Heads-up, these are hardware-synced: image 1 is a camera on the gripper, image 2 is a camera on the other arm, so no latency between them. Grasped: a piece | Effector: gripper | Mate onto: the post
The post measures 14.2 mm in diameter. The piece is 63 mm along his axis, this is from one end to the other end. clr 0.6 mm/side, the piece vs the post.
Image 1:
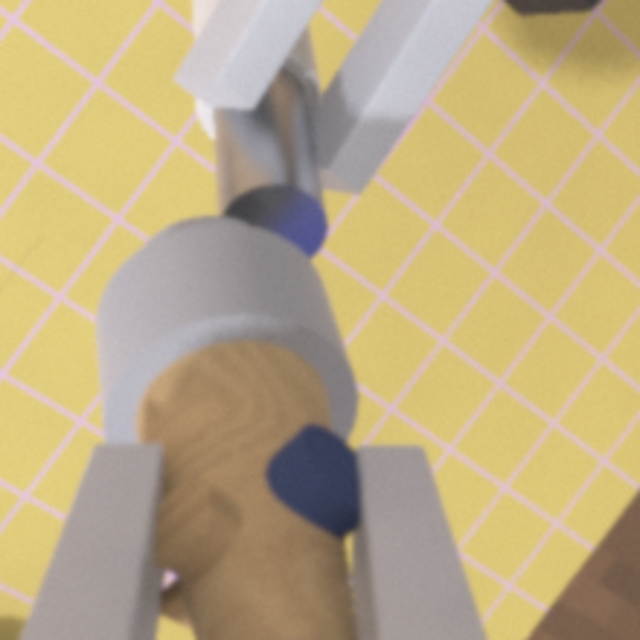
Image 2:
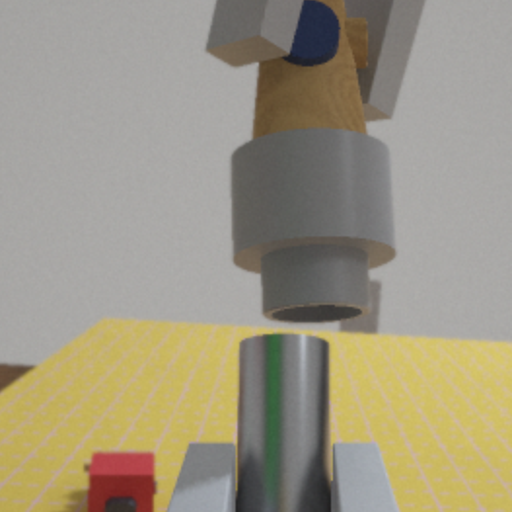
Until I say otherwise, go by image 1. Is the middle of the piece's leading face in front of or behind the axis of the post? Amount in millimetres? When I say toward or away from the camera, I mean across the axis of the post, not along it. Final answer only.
Behind, 1.3 mm
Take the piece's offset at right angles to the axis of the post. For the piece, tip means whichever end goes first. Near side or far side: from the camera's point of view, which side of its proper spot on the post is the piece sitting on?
Far side
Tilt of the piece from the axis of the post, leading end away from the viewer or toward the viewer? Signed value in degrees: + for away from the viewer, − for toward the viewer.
2
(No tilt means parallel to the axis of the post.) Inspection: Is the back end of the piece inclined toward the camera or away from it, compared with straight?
The back end is inclined 2° toward the camera.
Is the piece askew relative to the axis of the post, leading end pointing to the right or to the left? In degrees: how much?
Left, 6°
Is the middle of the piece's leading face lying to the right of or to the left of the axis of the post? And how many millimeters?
Left, 9.1 mm
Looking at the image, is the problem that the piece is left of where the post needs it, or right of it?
It's left of it.
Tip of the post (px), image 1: (273, 230)
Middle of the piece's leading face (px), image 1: (204, 276)
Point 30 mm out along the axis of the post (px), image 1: (290, 385)
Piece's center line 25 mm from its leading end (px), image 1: (230, 405)
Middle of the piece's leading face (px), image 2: (316, 314)
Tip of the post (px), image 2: (284, 344)
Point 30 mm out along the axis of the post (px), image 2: (285, 169)
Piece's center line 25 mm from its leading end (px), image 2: (310, 172)
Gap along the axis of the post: 7.2 mm
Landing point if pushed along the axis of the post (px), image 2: (316, 356)
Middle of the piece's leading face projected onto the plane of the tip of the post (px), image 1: (203, 242)
